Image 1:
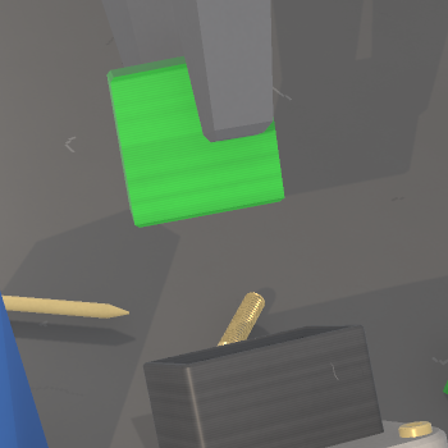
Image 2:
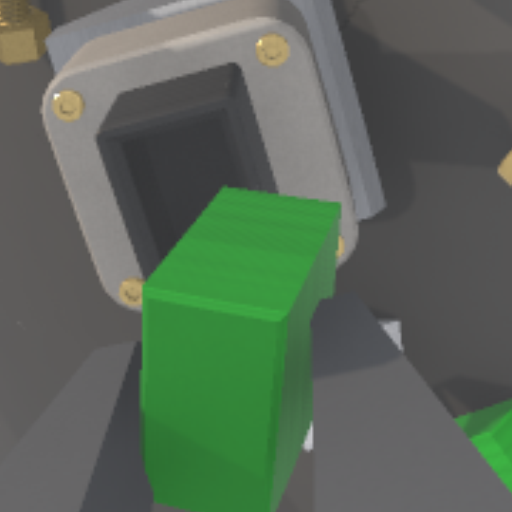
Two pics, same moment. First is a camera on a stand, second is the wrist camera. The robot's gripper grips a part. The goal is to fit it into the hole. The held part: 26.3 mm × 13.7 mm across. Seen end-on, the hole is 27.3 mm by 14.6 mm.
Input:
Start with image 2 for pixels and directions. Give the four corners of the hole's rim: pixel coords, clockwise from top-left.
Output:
[118, 146], [218, 120], [270, 289], [175, 310]
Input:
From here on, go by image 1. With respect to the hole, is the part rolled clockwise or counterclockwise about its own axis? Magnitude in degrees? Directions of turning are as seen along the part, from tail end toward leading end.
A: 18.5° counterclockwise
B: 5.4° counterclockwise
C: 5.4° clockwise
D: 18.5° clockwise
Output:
D
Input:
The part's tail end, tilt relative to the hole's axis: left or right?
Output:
right
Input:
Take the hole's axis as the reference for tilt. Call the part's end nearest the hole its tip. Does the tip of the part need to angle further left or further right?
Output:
Further right
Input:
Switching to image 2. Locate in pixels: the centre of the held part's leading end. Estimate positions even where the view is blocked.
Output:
[276, 293]
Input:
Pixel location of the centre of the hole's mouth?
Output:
[196, 220]
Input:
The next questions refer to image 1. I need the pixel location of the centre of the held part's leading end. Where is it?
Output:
[205, 207]
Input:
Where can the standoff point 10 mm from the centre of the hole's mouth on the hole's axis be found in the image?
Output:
[239, 287]
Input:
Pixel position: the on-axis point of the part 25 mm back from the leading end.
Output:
[183, 68]
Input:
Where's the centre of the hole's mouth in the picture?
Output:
[250, 344]
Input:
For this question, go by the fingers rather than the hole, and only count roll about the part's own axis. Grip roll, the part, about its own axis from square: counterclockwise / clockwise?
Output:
clockwise
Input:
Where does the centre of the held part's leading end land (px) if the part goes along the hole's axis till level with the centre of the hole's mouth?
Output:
[231, 342]
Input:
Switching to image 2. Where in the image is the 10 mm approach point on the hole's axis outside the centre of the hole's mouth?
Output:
[189, 250]
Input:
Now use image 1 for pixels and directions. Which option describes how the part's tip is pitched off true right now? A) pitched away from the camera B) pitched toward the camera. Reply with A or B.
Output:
A
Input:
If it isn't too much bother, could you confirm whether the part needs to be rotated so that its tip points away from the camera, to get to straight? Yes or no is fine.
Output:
No
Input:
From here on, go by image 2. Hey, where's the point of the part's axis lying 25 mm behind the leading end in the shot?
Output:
[210, 411]
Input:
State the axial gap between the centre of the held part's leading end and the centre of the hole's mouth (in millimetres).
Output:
24.7 mm
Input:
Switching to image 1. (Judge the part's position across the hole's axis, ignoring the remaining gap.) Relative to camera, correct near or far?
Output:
Near
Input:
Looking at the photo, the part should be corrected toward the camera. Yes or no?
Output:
Yes
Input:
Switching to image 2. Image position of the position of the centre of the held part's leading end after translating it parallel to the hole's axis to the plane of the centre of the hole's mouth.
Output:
[278, 210]
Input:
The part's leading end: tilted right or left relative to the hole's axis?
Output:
right
